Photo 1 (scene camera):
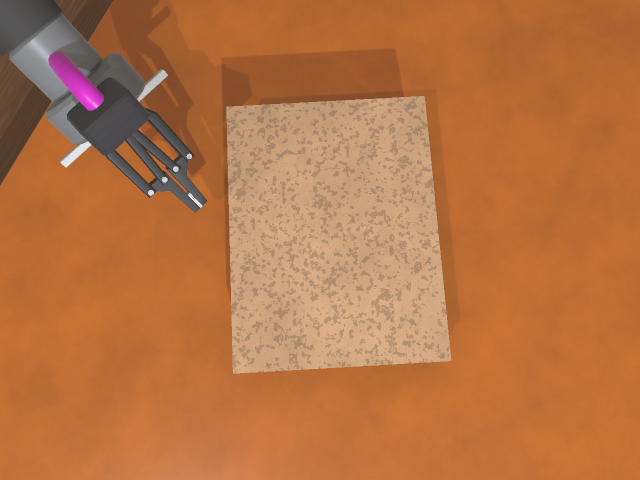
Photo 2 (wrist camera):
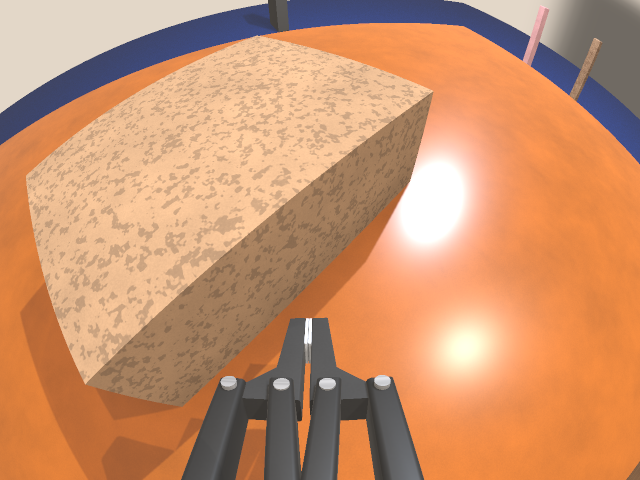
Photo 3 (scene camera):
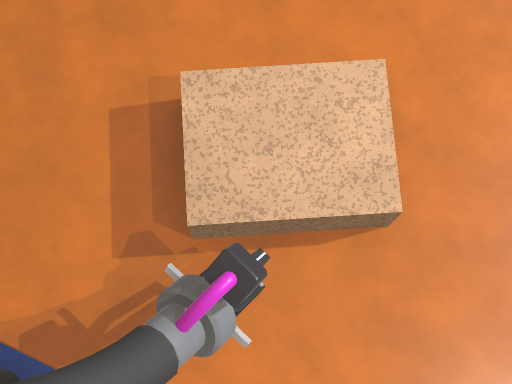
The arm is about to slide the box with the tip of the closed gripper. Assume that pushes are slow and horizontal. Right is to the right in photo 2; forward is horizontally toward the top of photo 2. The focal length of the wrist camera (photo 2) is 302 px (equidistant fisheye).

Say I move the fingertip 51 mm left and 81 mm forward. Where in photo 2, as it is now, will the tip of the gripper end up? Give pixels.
(221, 182)

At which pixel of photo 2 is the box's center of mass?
(215, 169)

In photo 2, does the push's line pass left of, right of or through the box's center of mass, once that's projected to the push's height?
Through it

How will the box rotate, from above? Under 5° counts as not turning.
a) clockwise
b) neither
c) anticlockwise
b

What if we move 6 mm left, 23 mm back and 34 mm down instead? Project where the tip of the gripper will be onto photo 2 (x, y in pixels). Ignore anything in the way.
(299, 392)
